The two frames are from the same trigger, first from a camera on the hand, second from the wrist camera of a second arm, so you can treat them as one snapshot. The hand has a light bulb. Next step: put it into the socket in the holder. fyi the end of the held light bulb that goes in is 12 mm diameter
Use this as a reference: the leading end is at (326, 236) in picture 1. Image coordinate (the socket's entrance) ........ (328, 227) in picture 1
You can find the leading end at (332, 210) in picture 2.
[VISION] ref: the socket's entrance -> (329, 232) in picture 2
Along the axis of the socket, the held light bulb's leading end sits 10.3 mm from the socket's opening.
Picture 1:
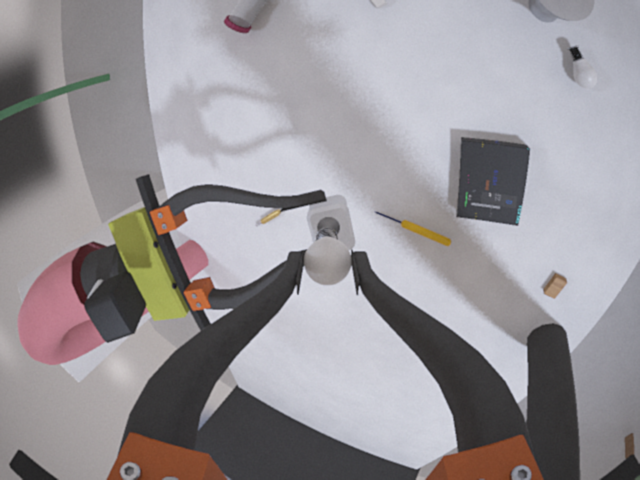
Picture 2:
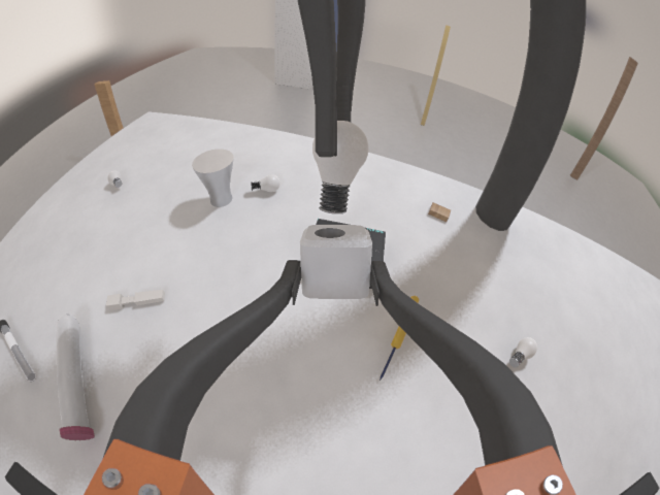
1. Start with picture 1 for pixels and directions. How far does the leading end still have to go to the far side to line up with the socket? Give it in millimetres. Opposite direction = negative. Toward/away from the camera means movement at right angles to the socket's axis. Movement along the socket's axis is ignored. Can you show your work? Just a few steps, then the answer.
Picture 1: leading end at (326, 236), socket at (328, 227)
Picture 2: leading end at (332, 210), socket at (329, 232)
Let g be the gap along the axis, d the offset away from picture 1's camera, and s the offset to the right in picture 1
s ≈ -1.1 mm
In picture 1 it looks 4.7 mm out along the axis: 0.33 g + 0.95 d + 0.01 s = 4.7
In picture 2 it looks 9.3 mm out along the axis: 0.95 g - 0.08 d + 0.31 s = 9.3
Solving: g = 10.3 mm, d = 1.4 mm
Answer: -1.4
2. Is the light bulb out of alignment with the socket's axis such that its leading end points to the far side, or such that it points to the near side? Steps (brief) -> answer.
Leading end at (326, 236)
30 mm back along its center line: (327, 266)
If it were straight, that would be at (326, 260)
The difference has a component of 6.7 px to the far side
At about 2.0 px/mm, that's 6.7 / 2.0 = 3.4 mm
Its tail end leans asin(3.4 / 30) = 7° that way, so its leading end points to the near side
Answer: Near side
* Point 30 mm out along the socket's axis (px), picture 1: (328, 248)
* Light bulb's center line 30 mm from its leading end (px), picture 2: (341, 137)
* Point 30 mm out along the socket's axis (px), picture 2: (330, 162)
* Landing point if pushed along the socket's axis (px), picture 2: (332, 233)
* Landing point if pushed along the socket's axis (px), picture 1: (326, 230)
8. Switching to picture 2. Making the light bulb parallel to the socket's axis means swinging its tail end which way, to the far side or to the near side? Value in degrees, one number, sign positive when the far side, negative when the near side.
0
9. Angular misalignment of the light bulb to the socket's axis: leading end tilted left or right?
Left
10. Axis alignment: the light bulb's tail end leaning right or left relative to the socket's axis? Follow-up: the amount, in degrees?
Right, 7°
